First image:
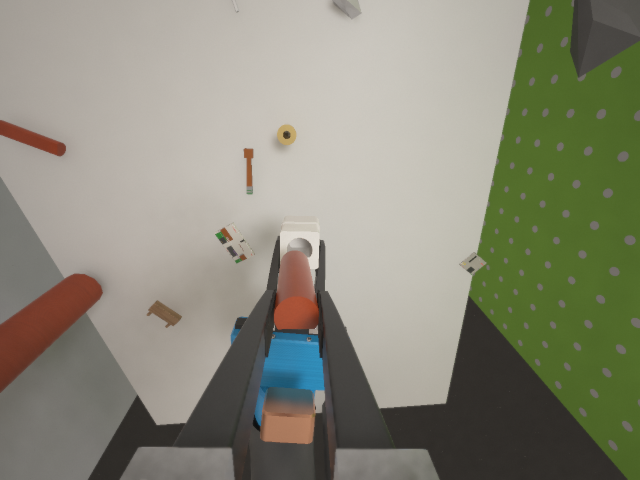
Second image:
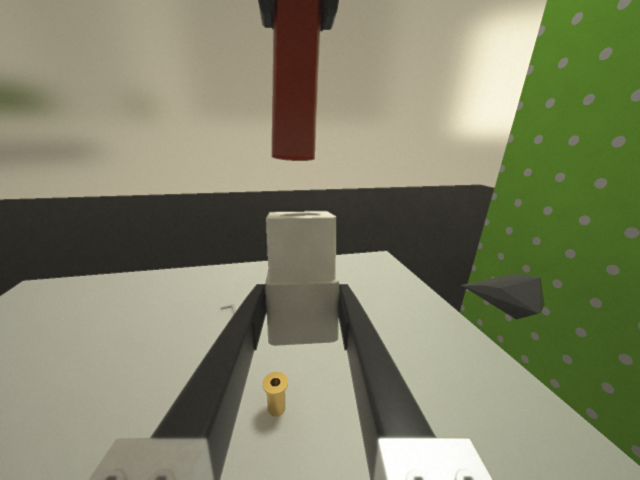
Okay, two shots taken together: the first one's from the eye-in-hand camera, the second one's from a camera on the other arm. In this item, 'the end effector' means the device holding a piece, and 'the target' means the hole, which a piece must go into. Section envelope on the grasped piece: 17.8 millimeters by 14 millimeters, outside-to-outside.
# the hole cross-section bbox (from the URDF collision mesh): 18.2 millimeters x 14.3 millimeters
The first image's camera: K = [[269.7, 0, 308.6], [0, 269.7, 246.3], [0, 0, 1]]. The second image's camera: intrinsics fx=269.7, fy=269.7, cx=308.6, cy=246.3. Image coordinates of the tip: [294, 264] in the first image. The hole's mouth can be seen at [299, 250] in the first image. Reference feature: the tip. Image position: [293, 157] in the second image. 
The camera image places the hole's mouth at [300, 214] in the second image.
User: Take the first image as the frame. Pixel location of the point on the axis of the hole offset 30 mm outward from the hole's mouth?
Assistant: [298, 265]

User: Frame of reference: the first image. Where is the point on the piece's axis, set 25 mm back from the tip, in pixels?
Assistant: [295, 278]

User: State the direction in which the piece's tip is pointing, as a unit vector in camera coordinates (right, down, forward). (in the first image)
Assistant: [-0.06, -0.25, 0.97]

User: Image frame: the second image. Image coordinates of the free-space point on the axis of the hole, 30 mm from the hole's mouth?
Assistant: [298, 141]

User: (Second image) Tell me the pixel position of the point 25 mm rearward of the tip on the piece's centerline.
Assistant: [295, 91]

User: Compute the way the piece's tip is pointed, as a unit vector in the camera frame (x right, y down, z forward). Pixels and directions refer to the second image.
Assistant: [-0.04, 0.98, 0.17]

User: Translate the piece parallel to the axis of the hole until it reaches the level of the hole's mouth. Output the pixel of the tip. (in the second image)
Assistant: [294, 215]

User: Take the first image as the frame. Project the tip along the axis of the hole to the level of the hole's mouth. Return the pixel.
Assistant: [296, 252]

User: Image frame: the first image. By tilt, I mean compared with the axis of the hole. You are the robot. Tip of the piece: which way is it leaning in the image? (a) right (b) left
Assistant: b

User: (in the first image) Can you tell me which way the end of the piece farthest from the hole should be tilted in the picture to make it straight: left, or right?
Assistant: Left

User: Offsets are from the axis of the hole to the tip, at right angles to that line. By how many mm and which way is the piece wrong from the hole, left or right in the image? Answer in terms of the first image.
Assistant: 2.3 mm left

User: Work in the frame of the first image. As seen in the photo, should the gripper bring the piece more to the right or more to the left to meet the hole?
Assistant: It should bring it more to the right.

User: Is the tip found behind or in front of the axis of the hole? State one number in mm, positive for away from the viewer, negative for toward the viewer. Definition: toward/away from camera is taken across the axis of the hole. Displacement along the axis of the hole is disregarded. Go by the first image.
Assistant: 1.8

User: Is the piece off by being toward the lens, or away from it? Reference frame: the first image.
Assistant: Away from the lens, 1.8 mm.

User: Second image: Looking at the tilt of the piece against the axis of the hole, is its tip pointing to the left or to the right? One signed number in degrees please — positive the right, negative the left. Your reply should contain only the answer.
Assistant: -3
